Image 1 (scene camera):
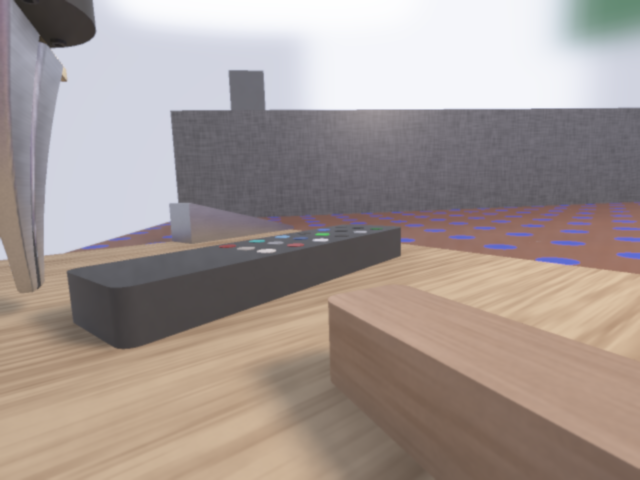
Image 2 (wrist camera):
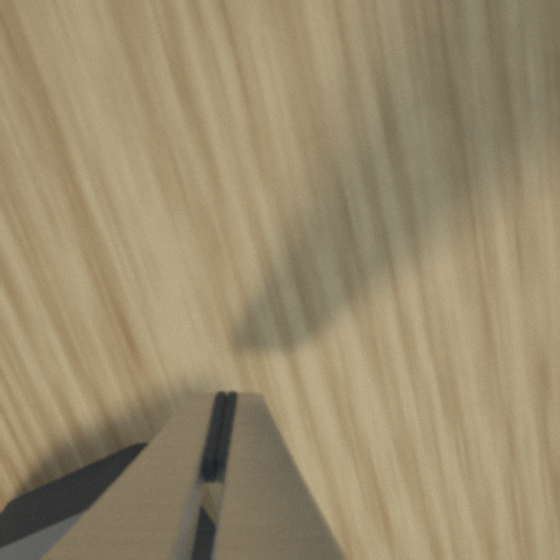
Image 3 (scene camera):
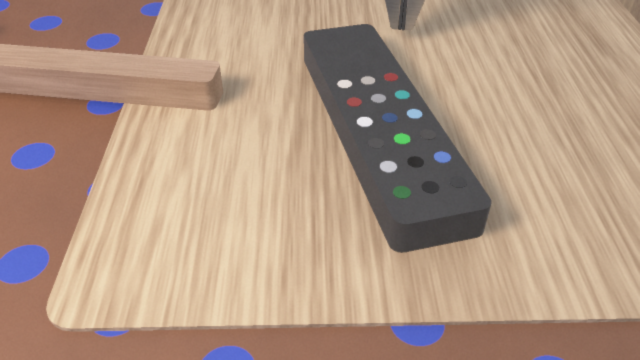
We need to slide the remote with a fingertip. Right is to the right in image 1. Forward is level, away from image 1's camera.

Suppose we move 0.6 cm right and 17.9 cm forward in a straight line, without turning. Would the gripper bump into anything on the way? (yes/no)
yes
